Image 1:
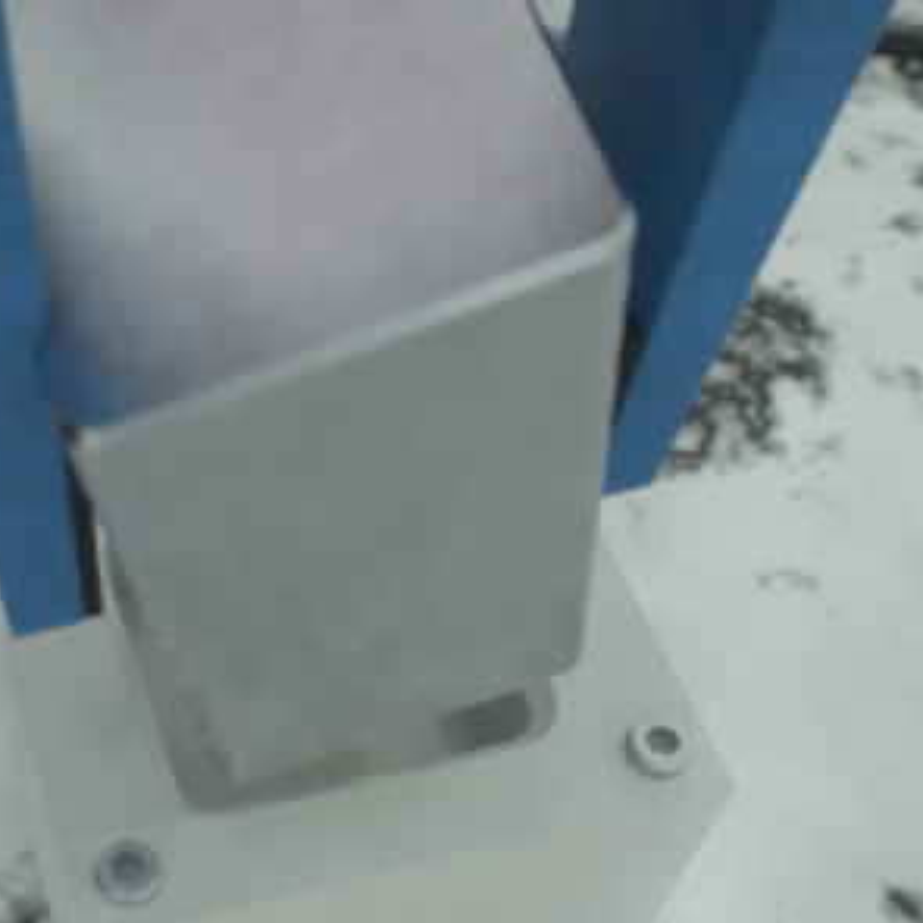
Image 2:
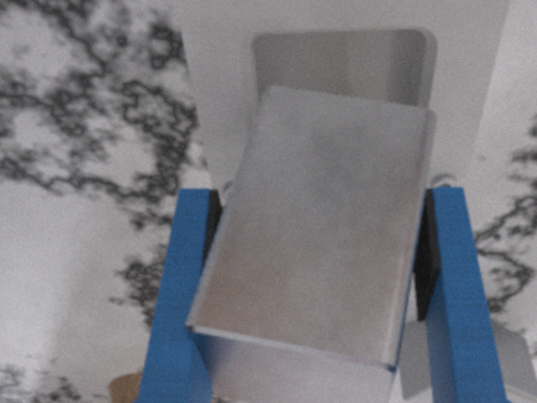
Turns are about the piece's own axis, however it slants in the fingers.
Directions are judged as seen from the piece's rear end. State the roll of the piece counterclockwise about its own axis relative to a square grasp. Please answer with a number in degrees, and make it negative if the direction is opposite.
0

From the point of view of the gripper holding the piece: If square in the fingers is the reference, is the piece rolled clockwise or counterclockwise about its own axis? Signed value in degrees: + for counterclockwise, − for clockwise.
0
